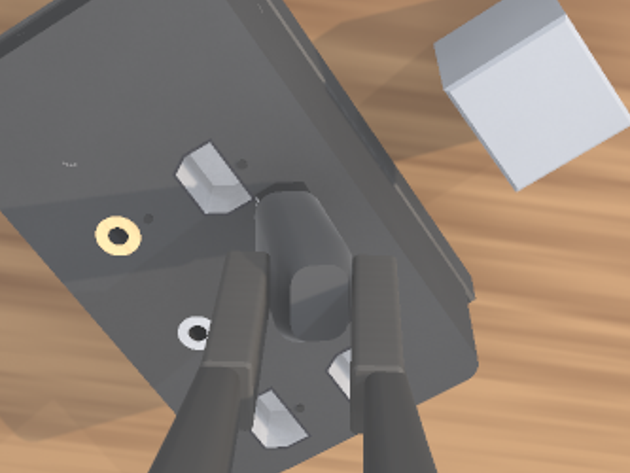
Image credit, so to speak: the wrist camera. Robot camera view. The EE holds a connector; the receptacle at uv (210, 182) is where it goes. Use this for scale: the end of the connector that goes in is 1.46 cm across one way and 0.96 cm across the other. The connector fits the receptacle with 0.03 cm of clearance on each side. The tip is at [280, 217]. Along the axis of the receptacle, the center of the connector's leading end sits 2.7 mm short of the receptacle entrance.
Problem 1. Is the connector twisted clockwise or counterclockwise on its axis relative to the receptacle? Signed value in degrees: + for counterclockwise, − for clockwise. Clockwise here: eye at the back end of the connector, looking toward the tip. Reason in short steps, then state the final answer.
Across its tip, its midline runs from [256, 218] to [303, 216]
Matched to the receptacle, that would run from [260, 230] to [299, 203]
So it's rolled about 34° clockwise
So: -34
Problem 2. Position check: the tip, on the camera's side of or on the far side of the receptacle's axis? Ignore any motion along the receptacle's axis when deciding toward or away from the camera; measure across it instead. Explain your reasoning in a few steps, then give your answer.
Tip at [280, 217], receptacle at [210, 182]
Gap along the axis ≈ 2.7 mm
Pushed straight in, it lands at [281, 210]
Its miss has a component of 13.3 px away from the camera
Scale that way ≈ 4.3 px/mm
Offset = 13.3 / 4.3 = 3.1 mm
So: Far side
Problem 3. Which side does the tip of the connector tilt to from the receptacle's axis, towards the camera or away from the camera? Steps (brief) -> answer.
Tip at [280, 217]
30 mm back along its center line: [301, 264]
If it were straight, that would be at [267, 302]
The difference has a component of 39.1 px towards the camera
At about 4.88 px/mm, that's 39.1 / 4.88 = 8.0 mm
Its back end leans asin(8.0 / 30) = 15° that way, so its tip points away from the camera
So: Away
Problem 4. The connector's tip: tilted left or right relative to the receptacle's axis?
Left
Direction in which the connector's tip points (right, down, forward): [-0.20, -0.14, 0.97]
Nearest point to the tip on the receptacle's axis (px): [209, 188]
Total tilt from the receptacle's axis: 18 deg
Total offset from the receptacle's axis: 15.6 mm
